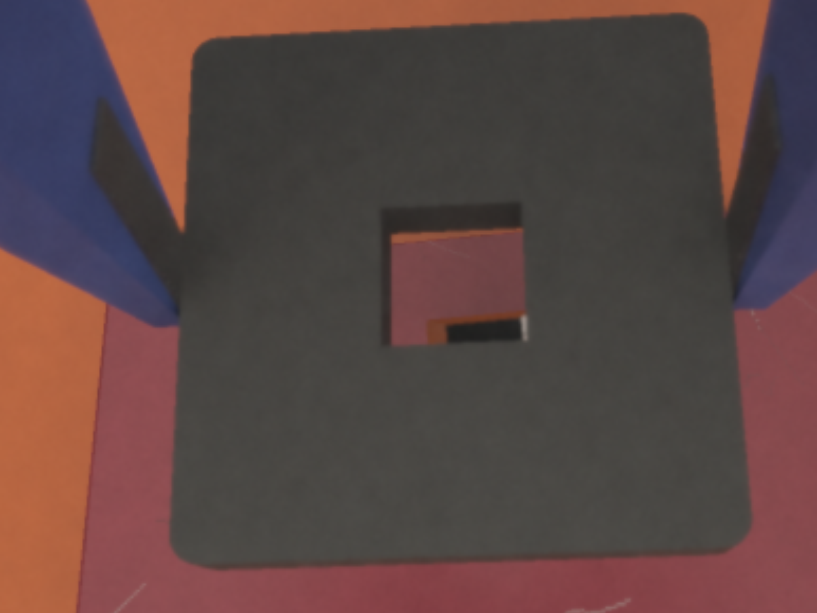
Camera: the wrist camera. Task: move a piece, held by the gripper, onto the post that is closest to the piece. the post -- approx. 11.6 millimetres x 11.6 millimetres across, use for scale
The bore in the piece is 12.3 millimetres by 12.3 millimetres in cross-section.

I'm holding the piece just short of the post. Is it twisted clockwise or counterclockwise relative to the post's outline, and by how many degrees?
Clockwise, 4 degrees.

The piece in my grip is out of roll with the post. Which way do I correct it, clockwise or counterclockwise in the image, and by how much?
Counterclockwise, by 4°.

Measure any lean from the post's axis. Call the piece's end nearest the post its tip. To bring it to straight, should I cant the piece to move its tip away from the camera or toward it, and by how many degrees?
Tip toward the camera, 17°

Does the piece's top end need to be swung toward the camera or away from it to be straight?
The top end needs to be swung away from the camera.

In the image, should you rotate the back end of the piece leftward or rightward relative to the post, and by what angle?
Rightward, 2°

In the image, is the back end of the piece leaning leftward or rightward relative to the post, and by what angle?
Leftward, 2°

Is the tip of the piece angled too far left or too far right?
Too far right

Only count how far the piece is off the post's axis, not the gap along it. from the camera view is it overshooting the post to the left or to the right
to the left

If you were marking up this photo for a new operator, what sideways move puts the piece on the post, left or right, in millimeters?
Right, 2 mm
